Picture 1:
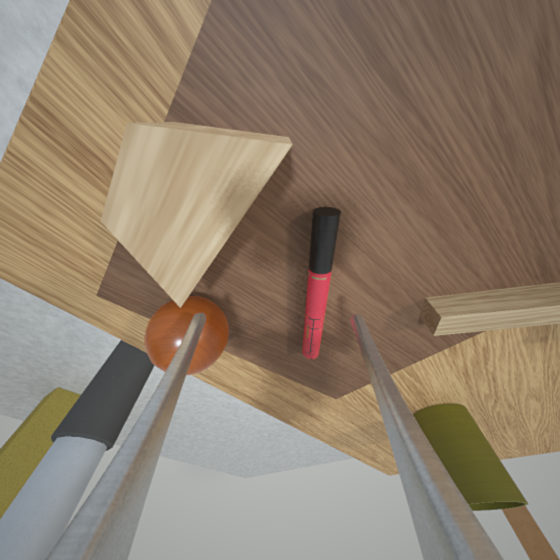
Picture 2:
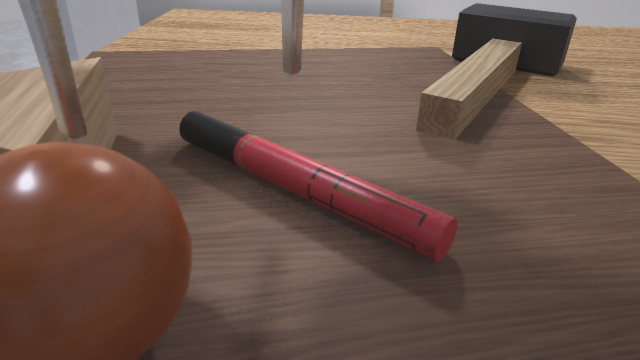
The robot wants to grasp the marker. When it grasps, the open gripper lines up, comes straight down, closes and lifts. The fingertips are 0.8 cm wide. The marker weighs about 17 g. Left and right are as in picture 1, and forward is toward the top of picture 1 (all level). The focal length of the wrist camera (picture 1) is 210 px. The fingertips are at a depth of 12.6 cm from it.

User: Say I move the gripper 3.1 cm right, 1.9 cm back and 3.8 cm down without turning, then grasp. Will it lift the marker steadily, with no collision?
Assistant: Yes
